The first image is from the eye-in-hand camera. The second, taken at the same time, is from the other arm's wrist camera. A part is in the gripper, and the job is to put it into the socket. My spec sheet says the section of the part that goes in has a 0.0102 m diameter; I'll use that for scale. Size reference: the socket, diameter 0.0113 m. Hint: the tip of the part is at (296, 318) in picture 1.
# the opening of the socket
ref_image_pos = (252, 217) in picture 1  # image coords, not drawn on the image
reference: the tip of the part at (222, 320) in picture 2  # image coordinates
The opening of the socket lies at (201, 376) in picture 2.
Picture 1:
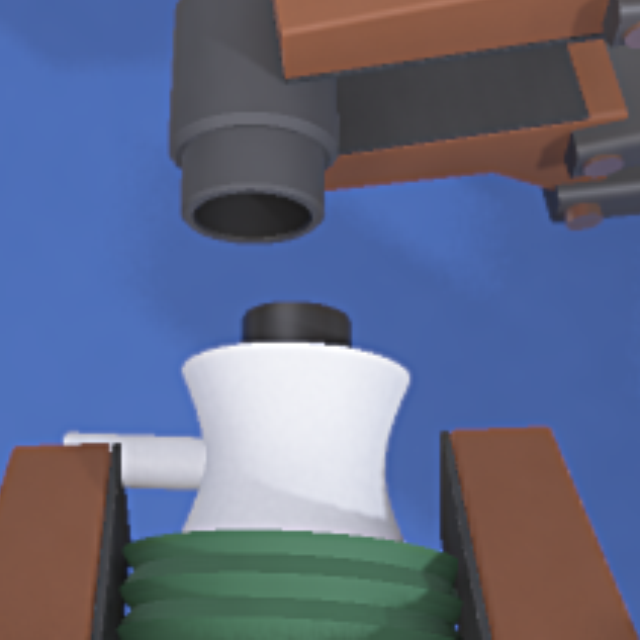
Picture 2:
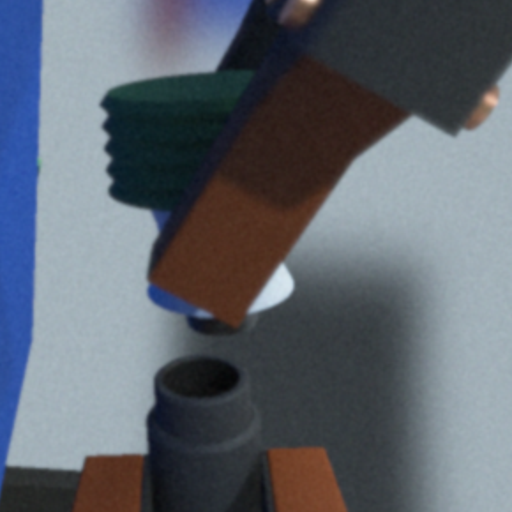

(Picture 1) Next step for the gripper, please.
Move the part 4 mm left and 3 mm away from the camera. Then guide it straight in.

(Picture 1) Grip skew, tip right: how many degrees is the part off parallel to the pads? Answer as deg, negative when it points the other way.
4
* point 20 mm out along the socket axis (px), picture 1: (250, 426)
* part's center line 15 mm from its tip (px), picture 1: (293, 493)
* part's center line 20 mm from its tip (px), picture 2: (212, 183)
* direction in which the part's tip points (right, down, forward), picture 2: [0.08, 0.97, 0.23]
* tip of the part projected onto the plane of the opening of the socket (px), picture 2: (224, 391)
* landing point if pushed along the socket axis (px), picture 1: (295, 203)

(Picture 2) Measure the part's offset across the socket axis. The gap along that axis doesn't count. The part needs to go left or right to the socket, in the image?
Left

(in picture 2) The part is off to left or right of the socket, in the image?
Right

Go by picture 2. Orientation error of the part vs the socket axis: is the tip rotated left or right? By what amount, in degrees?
2 degrees right

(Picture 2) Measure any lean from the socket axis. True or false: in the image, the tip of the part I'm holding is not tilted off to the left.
True
